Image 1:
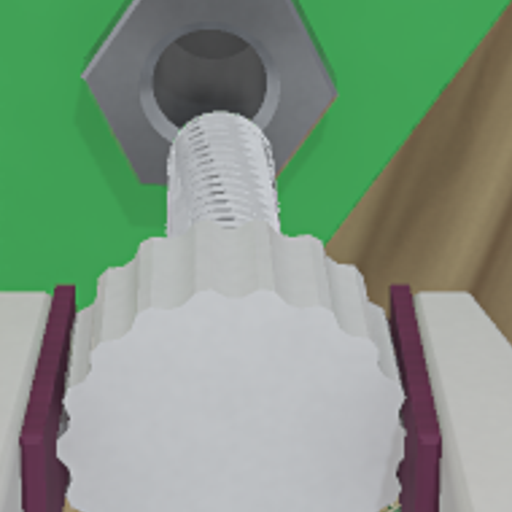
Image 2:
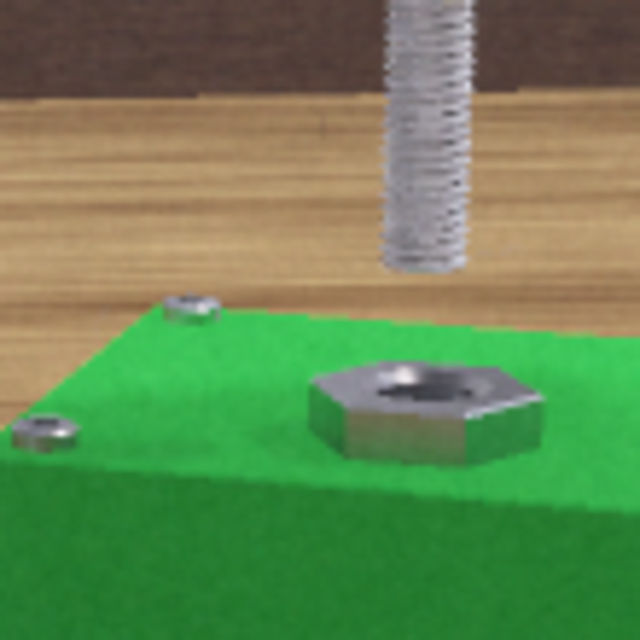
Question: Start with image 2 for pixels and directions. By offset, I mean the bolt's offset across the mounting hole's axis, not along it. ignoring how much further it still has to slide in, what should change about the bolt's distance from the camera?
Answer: make it farther
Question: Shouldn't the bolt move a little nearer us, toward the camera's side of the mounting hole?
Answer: No
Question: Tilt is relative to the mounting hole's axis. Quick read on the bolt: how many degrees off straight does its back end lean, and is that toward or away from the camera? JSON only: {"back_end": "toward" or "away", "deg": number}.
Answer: {"back_end": "toward", "deg": 2}
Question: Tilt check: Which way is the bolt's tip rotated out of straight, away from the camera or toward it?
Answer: The tip is rotated 2° away from the camera.
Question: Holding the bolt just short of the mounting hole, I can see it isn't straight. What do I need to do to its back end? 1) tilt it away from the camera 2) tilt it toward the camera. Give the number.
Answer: 1
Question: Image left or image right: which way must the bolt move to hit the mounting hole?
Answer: Image right
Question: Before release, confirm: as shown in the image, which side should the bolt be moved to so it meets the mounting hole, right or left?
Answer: Right
